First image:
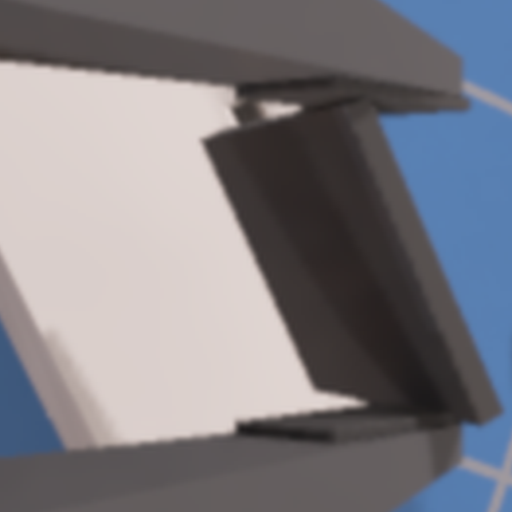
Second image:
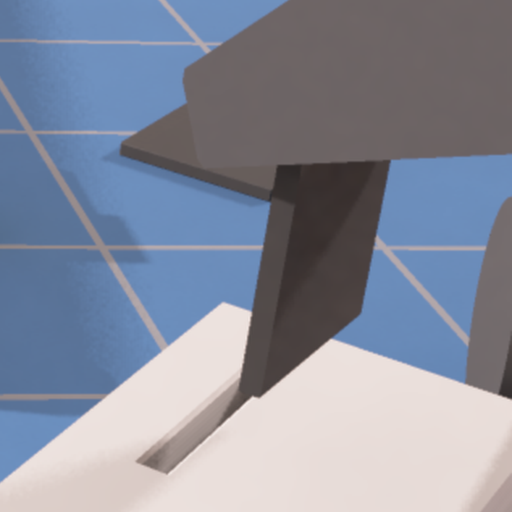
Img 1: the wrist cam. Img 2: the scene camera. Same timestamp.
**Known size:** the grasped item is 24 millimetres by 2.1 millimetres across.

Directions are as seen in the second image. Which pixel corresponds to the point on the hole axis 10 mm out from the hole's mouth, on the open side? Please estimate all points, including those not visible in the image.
(226, 322)

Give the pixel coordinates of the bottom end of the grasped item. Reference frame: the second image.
(301, 352)

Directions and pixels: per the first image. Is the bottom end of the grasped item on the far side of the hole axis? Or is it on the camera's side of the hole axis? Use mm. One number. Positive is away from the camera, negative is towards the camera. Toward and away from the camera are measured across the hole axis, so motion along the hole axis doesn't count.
-6.6

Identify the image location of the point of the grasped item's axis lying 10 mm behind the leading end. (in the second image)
(320, 252)

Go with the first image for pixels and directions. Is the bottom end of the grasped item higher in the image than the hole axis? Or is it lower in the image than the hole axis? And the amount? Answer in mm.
3.1 mm lower

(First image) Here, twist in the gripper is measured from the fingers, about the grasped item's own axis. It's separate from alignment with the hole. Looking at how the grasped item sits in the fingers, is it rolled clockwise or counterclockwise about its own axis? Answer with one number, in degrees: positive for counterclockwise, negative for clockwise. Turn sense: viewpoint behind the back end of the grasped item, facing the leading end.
+26

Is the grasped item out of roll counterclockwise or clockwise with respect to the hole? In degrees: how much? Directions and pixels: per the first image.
0 degrees

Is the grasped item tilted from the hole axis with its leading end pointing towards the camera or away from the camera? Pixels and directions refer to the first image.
Towards

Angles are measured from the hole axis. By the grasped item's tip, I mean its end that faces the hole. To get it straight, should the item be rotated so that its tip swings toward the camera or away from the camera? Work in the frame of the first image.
Away from the camera

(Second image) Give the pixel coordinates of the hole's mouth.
(210, 415)

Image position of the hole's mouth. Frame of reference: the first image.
(298, 222)

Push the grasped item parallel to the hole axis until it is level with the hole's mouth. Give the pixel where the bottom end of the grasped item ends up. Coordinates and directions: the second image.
(285, 438)

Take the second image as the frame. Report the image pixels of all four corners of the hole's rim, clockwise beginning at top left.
(140, 461), (250, 364), (275, 373), (166, 471)

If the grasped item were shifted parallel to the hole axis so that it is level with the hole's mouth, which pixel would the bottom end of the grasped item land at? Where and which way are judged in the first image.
(236, 264)

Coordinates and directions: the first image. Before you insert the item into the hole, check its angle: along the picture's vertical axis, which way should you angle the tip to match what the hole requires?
Down

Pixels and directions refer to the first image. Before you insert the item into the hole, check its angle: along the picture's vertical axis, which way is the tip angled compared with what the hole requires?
Up

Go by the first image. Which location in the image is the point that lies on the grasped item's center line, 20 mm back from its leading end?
(357, 262)

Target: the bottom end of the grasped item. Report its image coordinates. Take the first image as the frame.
(266, 262)

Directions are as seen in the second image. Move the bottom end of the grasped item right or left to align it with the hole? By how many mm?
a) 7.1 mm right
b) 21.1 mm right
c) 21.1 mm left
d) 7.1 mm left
d

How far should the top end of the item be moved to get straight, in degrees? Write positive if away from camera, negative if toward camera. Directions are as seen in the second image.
-2°
